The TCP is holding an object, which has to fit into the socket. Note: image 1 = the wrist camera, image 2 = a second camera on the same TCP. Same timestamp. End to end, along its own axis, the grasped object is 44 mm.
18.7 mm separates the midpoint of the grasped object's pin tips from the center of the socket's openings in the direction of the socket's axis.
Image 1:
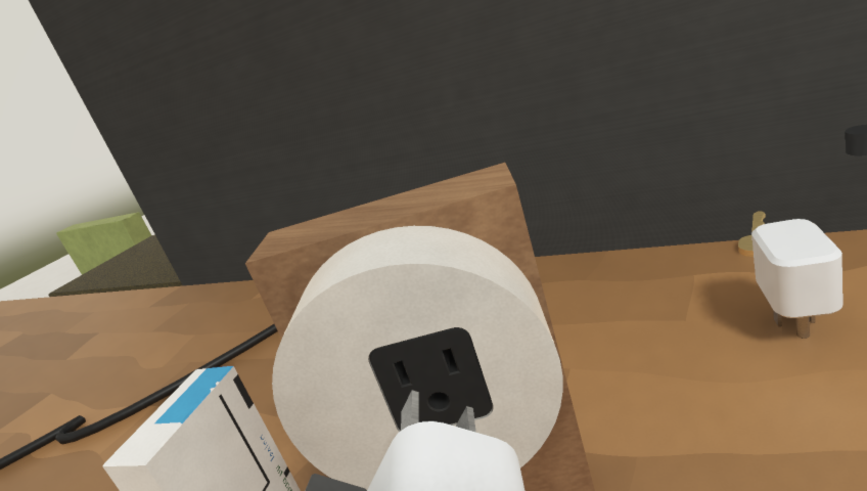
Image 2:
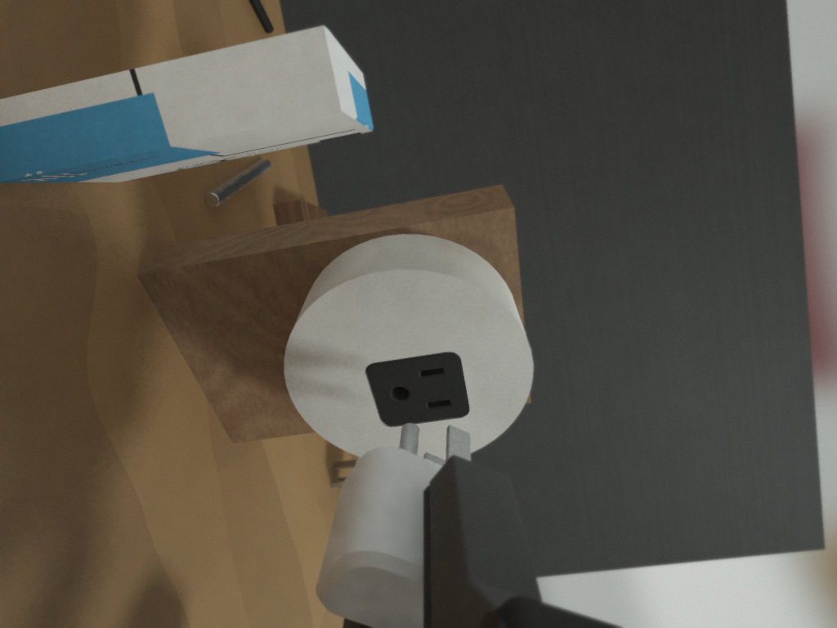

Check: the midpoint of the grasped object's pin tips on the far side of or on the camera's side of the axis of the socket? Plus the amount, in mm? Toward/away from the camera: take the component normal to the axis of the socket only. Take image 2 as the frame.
Camera's side, 0.4 mm

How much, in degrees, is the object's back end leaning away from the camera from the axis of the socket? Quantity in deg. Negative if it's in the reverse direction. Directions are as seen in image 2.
1

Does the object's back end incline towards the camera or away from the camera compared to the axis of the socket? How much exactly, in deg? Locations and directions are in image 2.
Away, 1 deg

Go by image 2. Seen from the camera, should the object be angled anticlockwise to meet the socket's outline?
Yes

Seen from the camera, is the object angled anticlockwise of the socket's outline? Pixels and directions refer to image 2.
No

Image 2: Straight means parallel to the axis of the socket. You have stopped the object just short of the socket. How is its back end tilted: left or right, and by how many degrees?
Left, 4°

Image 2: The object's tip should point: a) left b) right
a

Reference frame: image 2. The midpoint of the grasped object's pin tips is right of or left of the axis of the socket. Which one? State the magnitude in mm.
Right, 3.2 mm

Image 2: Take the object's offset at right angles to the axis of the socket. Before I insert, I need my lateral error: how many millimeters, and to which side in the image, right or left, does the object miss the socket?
3.2 mm, right
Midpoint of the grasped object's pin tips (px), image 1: (428, 424)
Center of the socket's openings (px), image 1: (432, 384)
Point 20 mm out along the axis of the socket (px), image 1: (431, 440)
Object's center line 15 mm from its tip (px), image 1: (429, 481)
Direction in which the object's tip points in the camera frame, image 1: [-0.03, -0.45, 0.89]
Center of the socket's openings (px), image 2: (418, 391)
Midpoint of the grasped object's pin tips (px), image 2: (430, 436)
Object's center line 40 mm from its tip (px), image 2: (418, 591)
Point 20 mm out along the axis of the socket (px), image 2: (418, 441)
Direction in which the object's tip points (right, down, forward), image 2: [0.07, -0.54, 0.84]
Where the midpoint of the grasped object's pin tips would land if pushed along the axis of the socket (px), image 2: (429, 390)
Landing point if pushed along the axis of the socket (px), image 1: (429, 373)
